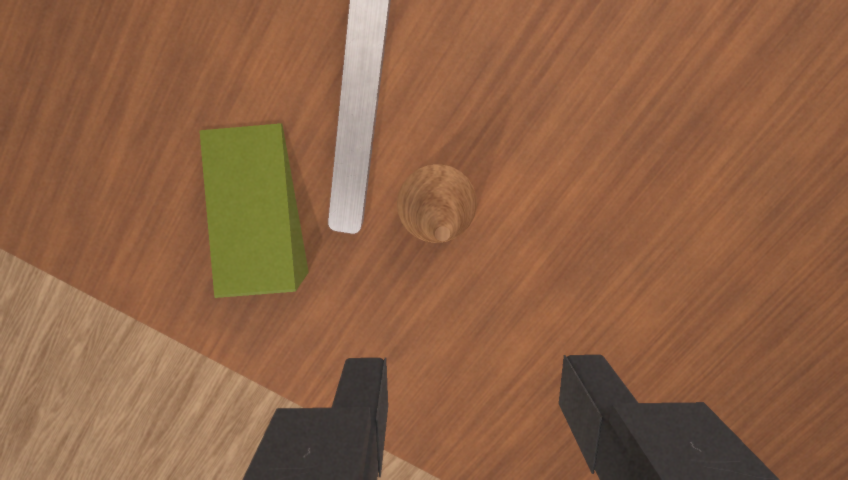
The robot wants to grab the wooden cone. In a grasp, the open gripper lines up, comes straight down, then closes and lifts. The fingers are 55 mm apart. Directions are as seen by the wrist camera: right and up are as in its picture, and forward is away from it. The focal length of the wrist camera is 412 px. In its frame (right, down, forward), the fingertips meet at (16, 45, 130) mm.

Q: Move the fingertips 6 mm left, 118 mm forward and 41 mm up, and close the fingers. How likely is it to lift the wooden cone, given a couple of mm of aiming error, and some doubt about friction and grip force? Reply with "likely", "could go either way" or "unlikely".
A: could go either way

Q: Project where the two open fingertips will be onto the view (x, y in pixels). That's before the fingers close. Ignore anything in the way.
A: (395, 246) and (486, 245)

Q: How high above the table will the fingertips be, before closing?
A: 68 mm
